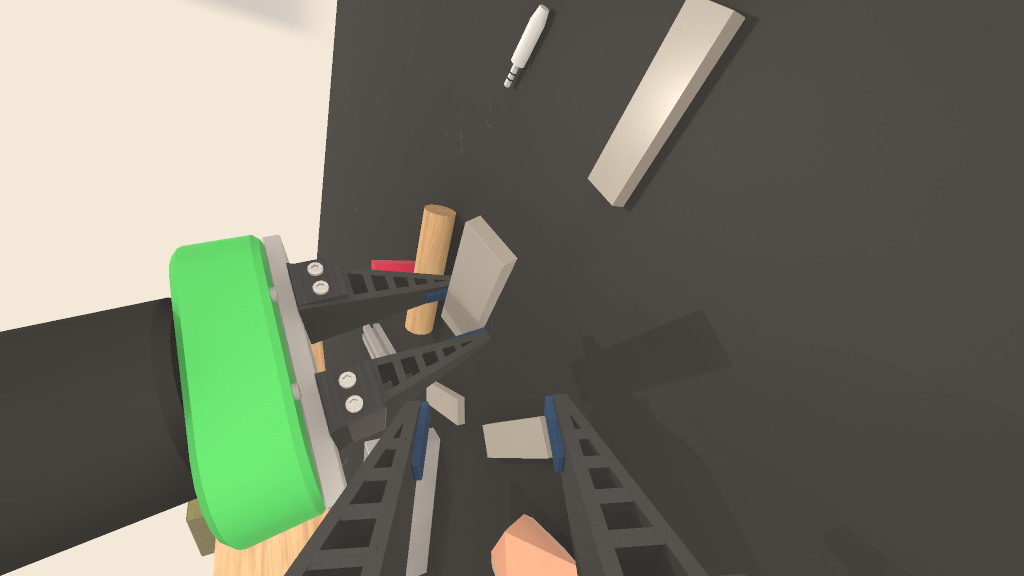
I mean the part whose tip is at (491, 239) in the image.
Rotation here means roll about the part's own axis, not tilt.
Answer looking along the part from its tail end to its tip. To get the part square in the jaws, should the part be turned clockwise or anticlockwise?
Anticlockwise
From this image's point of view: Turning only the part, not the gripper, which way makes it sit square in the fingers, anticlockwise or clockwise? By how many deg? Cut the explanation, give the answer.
Clockwise, 14°
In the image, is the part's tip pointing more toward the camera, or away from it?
Toward
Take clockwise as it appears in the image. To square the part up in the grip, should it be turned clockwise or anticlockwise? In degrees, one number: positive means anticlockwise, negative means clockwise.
-14
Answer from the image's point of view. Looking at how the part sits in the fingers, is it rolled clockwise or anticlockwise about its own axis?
Anticlockwise
